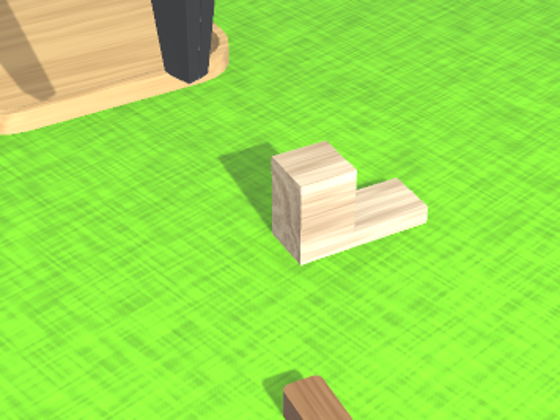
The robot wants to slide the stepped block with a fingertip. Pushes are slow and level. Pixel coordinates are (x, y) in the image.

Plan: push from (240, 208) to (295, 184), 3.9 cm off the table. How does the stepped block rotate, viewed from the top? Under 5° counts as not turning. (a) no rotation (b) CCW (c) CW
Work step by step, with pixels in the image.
In the image, it goes mostly right.
The center of mass is at (328, 204). Projected to the push's height, it's at (329, 172).
The push's line passes through the center of mass.
Pushing right, through the center of mass, slides it with almost no turn.
Answer: a
